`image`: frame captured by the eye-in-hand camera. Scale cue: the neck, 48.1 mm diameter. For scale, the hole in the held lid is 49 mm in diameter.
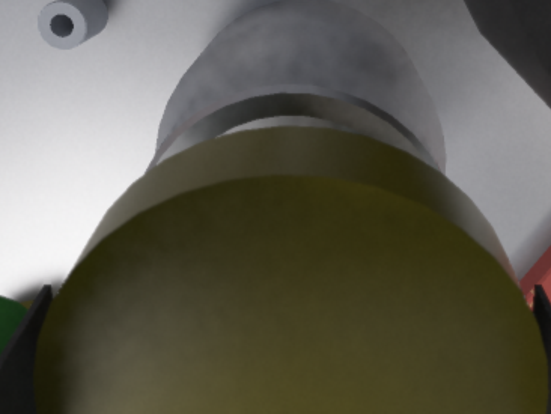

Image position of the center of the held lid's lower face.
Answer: [295, 329]
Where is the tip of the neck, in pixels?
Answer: [293, 244]
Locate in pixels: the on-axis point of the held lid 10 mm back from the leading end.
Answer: [291, 395]
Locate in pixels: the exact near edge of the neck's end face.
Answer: [305, 93]
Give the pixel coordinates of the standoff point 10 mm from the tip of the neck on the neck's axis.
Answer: [289, 281]
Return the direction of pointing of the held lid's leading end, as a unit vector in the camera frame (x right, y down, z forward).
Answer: [0.00, -0.30, 0.96]
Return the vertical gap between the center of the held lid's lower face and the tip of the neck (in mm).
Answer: 21.1 mm
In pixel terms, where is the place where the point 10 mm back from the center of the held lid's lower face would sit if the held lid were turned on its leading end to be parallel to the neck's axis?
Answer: [291, 389]
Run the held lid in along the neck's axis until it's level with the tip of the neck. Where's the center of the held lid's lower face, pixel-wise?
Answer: [301, 241]
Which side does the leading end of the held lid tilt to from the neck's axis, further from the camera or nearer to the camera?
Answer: Nearer
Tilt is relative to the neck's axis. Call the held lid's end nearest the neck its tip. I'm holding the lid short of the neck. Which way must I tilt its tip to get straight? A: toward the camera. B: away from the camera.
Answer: B
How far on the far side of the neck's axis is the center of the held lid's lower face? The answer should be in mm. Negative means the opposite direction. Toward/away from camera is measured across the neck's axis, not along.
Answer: -0.6
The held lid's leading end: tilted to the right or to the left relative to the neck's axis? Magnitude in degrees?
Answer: Left, 1°
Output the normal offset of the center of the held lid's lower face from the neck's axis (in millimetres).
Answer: 1.4 mm
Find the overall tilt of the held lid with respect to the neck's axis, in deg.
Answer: 5°
